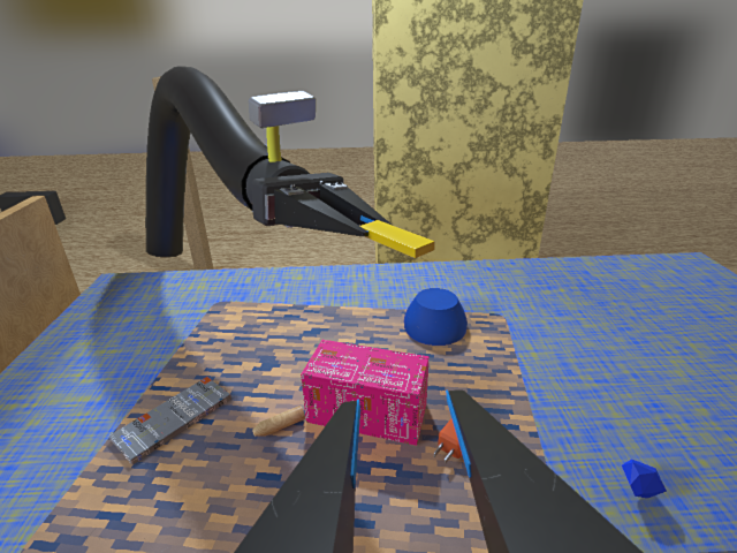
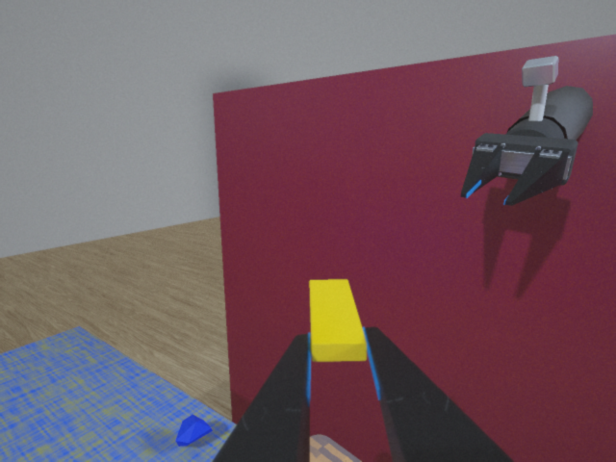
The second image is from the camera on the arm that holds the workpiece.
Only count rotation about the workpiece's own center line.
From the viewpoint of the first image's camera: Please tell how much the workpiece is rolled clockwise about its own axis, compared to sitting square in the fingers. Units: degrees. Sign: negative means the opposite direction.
-6

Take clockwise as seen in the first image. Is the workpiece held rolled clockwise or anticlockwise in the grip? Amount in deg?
anticlockwise, 6°
